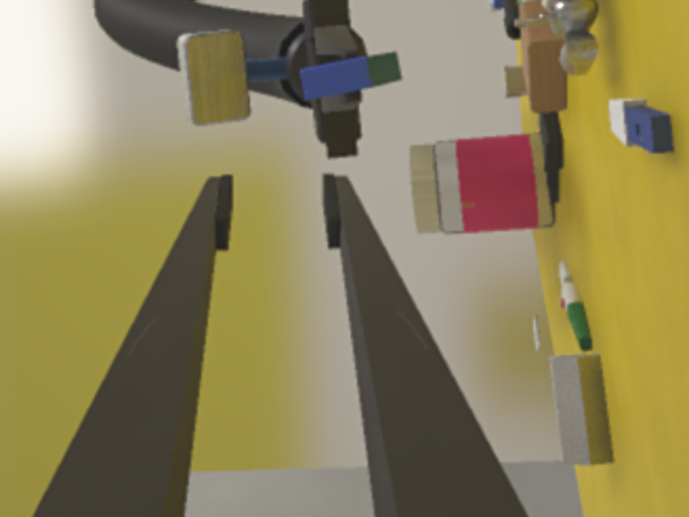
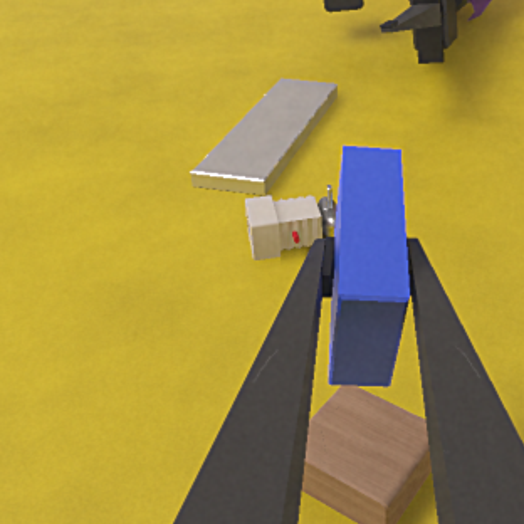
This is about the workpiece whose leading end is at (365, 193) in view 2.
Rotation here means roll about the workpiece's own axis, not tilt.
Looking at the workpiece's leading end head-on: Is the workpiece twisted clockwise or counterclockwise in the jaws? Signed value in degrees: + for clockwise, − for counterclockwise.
-5.8
